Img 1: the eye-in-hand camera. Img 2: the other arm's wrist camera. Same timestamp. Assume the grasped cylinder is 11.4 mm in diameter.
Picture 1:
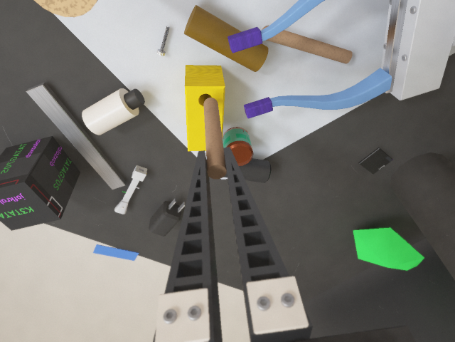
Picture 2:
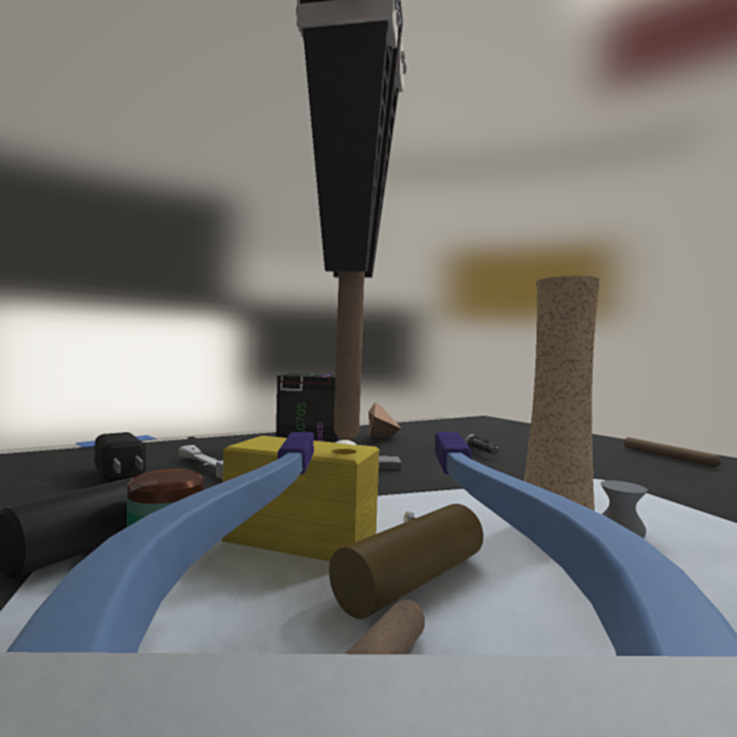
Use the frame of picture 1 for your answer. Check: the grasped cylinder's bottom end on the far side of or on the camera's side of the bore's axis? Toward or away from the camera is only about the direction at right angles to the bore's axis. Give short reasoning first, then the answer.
Picture 1: tip at (210, 101), bore at (205, 100)
Picture 2: tip at (346, 439), bore at (343, 451)
Let g be the gap along the axis, d the offset away from picture 1's camera, and s the offset to the right in picture 1
s ≈ 3.8 mm
In picture 1 it looks 1.0 mm out along the axis: 0.47 g + 0.88 d - 0.01 s = 1.0
In picture 2 it looks 5.0 mm out along the axis: 0.98 g + 0.06 d - 0.21 s = 5.0
Solving: g = 6.0 mm, d = -2.0 mm
Answer: camera's side

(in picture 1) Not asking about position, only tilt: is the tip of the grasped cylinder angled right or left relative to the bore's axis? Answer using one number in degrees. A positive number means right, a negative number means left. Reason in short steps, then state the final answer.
Tip at (210, 101)
50 mm back along its center line: (213, 137)
If it were straight, that would be at (214, 137)
The difference has a component of 0.4 px left
At about 1.47 px/mm, that's 0.4 / 1.47 = 0.3 mm
Its tail end leans asin(0.3 / 50) = 0° that way
Answer: 0
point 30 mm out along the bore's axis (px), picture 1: (207, 119)
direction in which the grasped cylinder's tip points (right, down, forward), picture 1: [-0.09, -0.66, 0.75]
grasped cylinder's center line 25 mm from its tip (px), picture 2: (348, 384)
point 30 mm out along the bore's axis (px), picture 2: (345, 385)
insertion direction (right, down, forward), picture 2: [-0.03, 1.00, 0.03]
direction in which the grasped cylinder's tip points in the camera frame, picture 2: [-0.03, 1.00, 0.03]
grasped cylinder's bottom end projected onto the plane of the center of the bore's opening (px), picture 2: (345, 453)
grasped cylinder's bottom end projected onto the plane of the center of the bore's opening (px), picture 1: (210, 97)
